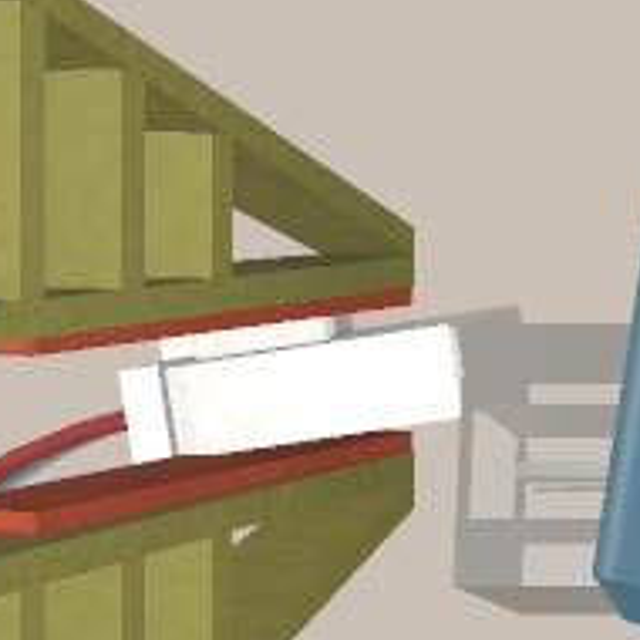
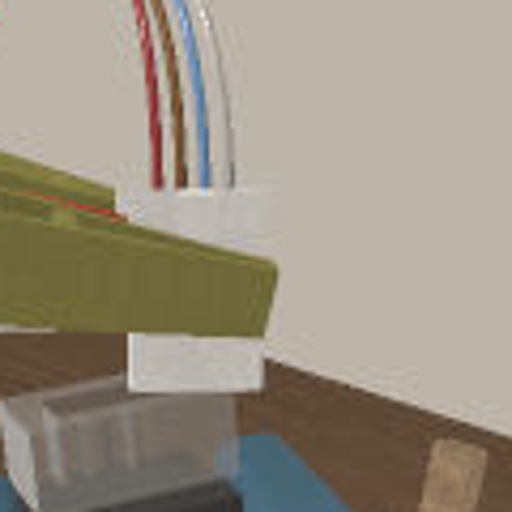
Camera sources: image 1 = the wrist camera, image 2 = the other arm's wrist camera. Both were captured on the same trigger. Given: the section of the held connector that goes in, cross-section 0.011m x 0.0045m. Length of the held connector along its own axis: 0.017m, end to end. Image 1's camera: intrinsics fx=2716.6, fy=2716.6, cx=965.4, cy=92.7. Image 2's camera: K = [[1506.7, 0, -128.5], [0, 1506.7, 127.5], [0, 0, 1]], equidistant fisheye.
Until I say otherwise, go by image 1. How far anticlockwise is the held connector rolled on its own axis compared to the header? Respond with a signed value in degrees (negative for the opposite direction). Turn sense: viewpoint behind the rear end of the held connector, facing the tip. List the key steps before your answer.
Across its tip, its midline runs from (488, 313) to (502, 402)
Matched to the header, that would run from (492, 313) to (499, 402)
So it's rolled about 15° clockwise
=> -15
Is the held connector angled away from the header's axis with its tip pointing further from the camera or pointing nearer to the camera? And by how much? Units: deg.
Nearer, 9°
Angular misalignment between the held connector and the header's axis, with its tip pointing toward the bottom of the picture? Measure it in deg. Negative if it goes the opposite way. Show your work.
Tip at (495, 357)
10 mm back along its center line: (306, 386)
If it were straight, that would be at (295, 358)
The difference has a component of 28.2 px toward the bottom of the picture
At about 20.02 px/mm, that's 28.2 / 20.02 = 1.4 mm
Its rear end leans asin(1.4 / 10) = 8° that way, so its tip points toward the top of the picture
=> -8
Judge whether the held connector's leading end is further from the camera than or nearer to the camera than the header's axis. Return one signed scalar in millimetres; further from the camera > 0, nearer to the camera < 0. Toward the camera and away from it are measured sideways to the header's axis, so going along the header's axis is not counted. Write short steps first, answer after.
Image 1: tip at (495, 357), header at (494, 477)
Image 2: tip at (193, 389), header at (112, 395)
Let g be the gap along the axis, d the offset away from image 1's camera, and s the offset downward in image 1
s ≈ -5.8 mm
In image 1 it looks 0.1 mm out along the axis: 0.98 g - 0.17 d = 0.1
In image 2 it looks 6.8 mm across the axis (right is positive): 0.99 d - 0.12 s = 6.8
Solving: g = 1.2 mm, d = 6.2 mm
=> 6.2
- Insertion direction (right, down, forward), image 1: [1.00, 0.00, 0.00]
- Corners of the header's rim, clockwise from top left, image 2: (40, 401), (165, 375), (184, 389), (56, 417)
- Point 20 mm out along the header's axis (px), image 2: (82, 171)
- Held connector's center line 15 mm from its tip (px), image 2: (193, 210)
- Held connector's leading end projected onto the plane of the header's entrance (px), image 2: (194, 401)
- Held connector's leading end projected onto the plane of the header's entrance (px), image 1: (518, 357)
